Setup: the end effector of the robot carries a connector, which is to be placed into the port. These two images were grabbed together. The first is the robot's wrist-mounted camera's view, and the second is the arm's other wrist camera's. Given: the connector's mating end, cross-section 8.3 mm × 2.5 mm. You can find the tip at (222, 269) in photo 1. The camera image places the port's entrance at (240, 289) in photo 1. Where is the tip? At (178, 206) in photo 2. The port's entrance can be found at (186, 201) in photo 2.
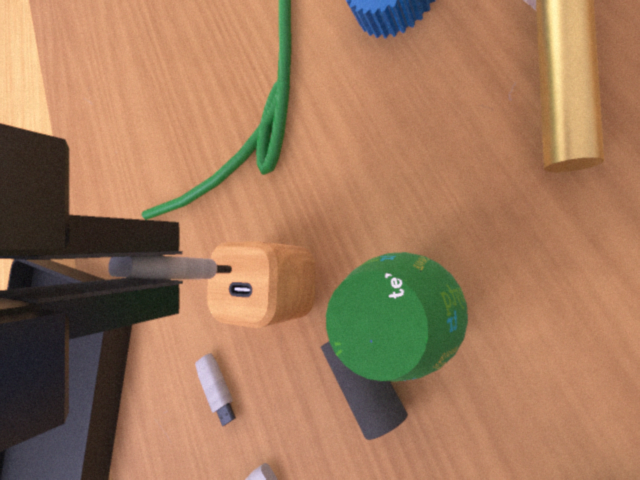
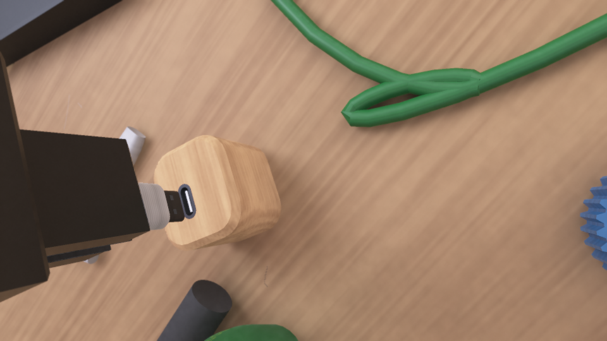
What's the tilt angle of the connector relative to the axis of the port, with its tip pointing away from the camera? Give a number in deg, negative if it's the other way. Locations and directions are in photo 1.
0.0
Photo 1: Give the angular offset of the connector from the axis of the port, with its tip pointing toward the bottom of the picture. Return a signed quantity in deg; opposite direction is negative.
1.3
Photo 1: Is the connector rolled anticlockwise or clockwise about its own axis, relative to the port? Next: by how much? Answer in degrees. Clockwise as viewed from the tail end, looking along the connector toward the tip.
0.4° clockwise
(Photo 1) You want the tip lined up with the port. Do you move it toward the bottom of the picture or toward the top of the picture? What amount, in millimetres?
6.7 mm down
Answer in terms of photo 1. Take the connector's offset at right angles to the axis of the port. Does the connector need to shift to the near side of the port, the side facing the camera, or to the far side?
far
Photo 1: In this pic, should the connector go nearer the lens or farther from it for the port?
Farther
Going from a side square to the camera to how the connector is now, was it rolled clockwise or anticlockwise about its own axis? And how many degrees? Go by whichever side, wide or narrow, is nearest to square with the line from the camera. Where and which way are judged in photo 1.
0.6° clockwise
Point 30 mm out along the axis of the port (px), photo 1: (158, 296)
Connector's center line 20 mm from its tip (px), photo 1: (161, 267)
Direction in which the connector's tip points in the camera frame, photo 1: [0.49, 0.10, 0.87]
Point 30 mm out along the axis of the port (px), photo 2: (95, 201)
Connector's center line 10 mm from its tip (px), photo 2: (149, 206)
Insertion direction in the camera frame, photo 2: [0.40, 0.07, 0.91]
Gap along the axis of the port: 12.1 mm
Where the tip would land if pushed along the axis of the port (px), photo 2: (208, 205)
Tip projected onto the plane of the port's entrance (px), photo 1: (249, 269)
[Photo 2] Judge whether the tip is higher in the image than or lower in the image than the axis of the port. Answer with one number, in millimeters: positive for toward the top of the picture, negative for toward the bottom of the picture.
-1.3
